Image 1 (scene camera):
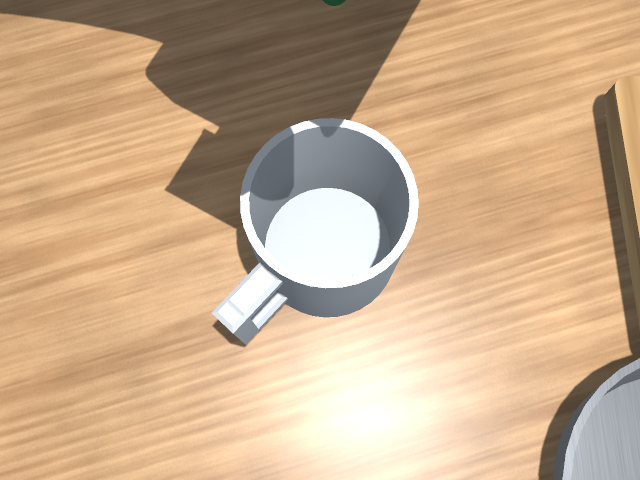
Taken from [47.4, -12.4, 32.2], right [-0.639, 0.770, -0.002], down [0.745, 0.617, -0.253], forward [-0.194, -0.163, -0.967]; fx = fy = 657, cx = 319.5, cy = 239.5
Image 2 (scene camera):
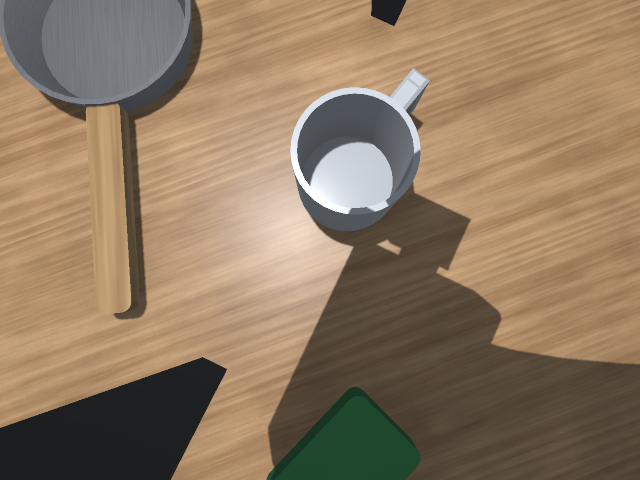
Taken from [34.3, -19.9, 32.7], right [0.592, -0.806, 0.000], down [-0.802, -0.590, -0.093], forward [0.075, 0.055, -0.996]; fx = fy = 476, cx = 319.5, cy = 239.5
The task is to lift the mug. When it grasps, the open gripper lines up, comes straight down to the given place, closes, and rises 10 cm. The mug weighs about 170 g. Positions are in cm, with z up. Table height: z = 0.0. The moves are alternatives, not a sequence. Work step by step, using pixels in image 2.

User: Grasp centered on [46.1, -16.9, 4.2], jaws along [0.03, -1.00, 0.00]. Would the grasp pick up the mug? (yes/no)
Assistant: Open fingertips: [330, 58] and [458, 142]
Their height above the table: 4.2 cm
Way in: clear.
The fingers overlap it by 2.5 cm from their tips.
Width at the pads: 1.1 cm
Once gripped, the pads press on it head-on.
Weight: about 170 g
Center of mass: [356, 162], 4.6 cm horizontally from the middle of where it's gripped
The pads can hold that.
Answer: yes

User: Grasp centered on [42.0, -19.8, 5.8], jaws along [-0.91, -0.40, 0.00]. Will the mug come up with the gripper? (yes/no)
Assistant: Open fingertips: [381, 255] and [414, 97]
Their height above the table: 5.8 cm
Way in: a finger hits the mug at [420, 86].
Answer: no

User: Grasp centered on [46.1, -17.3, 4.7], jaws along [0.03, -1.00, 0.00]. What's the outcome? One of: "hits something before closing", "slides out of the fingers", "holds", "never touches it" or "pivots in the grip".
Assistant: Open fingertips: [336, 58] and [466, 144]
Their height above the table: 4.7 cm
Way in: clear.
The fingers overlap it by 2.0 cm from their tips.
Width at the pads: 1.2 cm
Once gripped, the pads press on it head-on.
Weight: about 170 g
Center of mass: [356, 162], 4.4 cm horizontally from the middle of where it's gripped
The pads can hold that.
Answer: holds

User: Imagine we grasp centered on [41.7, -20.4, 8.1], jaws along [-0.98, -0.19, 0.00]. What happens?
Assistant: Open fingertips: [372, 256] and [447, 95]
Their height above the table: 8.1 cm
Way in: clear.
Between the pads: nothing. They close 0.3 cm short of it.
Answer: The fingers miss it, and close on air.

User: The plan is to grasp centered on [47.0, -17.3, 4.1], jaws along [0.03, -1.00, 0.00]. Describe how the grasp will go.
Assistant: Open fingertips: [344, 51] and [472, 135]
Their height above the table: 4.1 cm
Way in: clear.
The fingers overlap it by 2.5 cm from their tips.
Width at the pads: 1.1 cm
Once gripped, the pads press on it head-on.
Weight: about 170 g
Center of mass: [356, 162], 5.3 cm horizontally from the middle of where it's gripped
The pads can hold that.
Answer: It's held firmly, and lifts cleanly.

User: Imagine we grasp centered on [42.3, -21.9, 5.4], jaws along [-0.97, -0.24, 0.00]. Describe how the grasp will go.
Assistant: Open fingertips: [399, 267] and [459, 118]
Their height above the table: 5.4 cm
Way in: clear.
Between the pads: nothing. They close 1.0 cm to the side of it.
Answer: The fingers miss it, and close on air.

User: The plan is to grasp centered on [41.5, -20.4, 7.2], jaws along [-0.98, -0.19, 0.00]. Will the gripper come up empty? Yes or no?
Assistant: Open fingertips: [367, 260] and [440, 105]
Their height above the table: 7.2 cm
Way in: clear.
The fingers overlap it by 0.7 cm from their tips.
They only catch its edge, so the first finger pushes it aside.
Answer: Yes
